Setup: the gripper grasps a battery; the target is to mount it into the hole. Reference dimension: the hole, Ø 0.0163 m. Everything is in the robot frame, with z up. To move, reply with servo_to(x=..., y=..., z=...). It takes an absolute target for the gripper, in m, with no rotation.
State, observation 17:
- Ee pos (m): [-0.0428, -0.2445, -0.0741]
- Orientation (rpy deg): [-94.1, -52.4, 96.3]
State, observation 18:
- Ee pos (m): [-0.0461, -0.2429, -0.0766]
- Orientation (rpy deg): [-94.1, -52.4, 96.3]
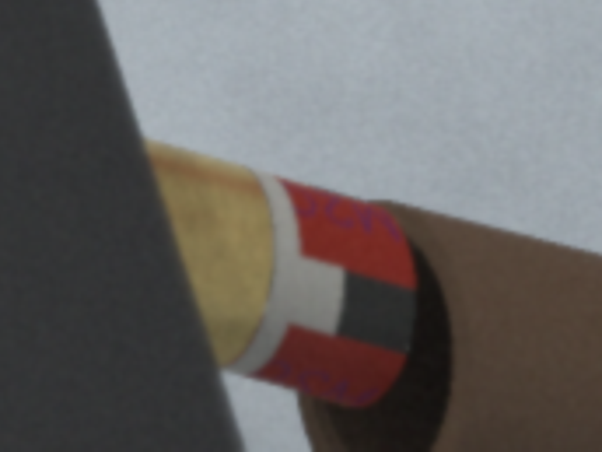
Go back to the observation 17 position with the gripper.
servo_to(x=-0.0428, y=-0.2445, z=-0.0741)
